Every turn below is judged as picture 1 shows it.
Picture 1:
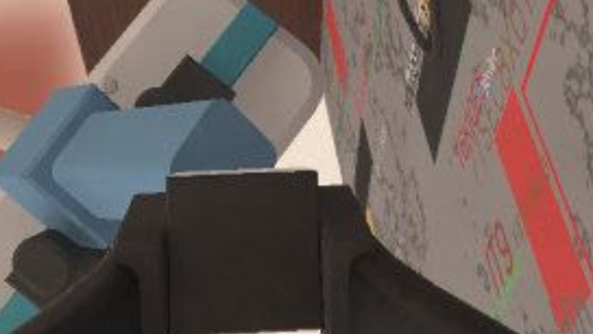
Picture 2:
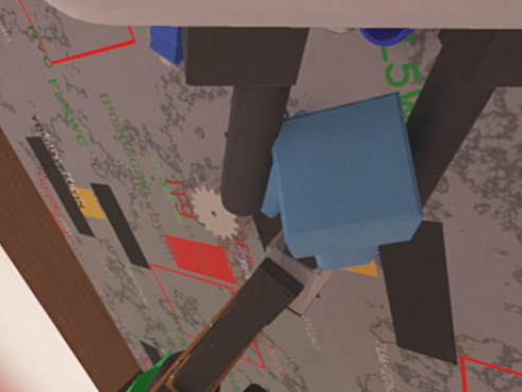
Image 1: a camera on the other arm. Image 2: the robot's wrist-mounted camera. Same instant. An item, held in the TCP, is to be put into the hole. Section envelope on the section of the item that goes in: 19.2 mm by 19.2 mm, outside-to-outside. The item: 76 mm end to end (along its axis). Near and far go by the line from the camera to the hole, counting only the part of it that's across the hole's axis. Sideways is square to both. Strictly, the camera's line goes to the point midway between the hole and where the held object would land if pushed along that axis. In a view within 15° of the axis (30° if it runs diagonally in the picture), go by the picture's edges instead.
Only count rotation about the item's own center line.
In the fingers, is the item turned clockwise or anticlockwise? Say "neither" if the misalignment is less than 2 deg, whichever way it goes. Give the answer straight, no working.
clockwise
